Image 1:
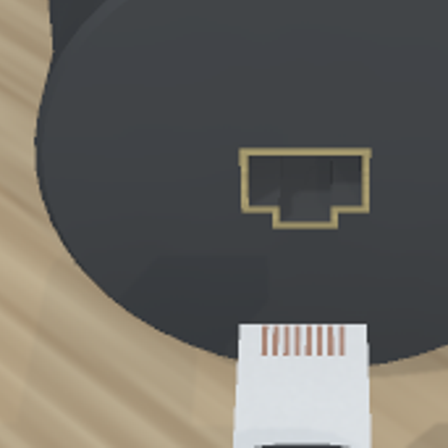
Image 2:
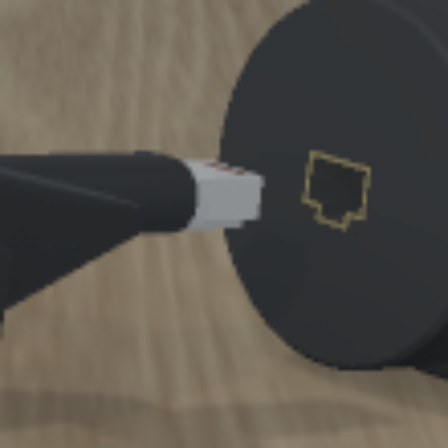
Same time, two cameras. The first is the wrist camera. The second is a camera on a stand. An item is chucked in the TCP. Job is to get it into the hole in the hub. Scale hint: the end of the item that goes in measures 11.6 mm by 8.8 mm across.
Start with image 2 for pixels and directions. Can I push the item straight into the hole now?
Yes. It's lined up and straight, so slide it straight in.
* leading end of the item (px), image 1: (303, 347)
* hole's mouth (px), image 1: (305, 180)
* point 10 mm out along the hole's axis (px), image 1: (304, 250)
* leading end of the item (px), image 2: (235, 189)
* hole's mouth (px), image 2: (336, 185)
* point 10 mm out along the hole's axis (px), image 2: (292, 186)
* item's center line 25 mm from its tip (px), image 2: (116, 193)
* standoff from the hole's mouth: 22 mm
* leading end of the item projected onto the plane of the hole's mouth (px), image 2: (336, 186)
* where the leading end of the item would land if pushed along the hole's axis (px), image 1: (305, 182)
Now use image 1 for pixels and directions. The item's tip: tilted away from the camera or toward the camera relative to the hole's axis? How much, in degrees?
0 deg
